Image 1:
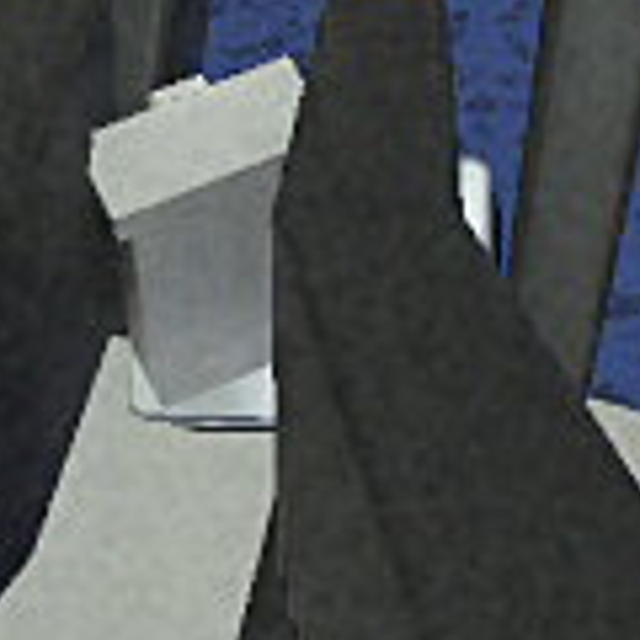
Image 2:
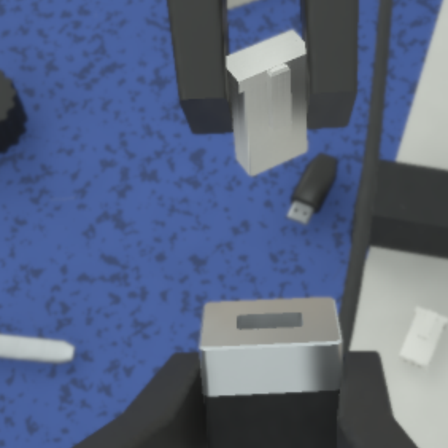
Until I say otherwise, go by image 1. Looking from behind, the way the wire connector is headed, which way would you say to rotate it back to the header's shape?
Clockwise.
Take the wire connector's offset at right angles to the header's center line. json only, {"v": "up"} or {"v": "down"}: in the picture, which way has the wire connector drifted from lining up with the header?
{"v": "down"}
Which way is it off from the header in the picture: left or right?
Left
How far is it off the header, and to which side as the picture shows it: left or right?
1.7 mm to the left
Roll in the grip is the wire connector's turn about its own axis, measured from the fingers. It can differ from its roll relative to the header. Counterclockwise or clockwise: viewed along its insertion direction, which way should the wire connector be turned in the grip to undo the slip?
It should be turned clockwise in the grip.
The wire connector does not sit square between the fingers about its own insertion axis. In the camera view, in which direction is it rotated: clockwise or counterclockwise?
Counterclockwise
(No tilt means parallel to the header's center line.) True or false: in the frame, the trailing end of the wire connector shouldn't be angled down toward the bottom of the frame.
False
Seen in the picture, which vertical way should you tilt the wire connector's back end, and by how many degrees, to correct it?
Down, 29°
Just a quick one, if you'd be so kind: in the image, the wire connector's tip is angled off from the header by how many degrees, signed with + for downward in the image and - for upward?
+29°
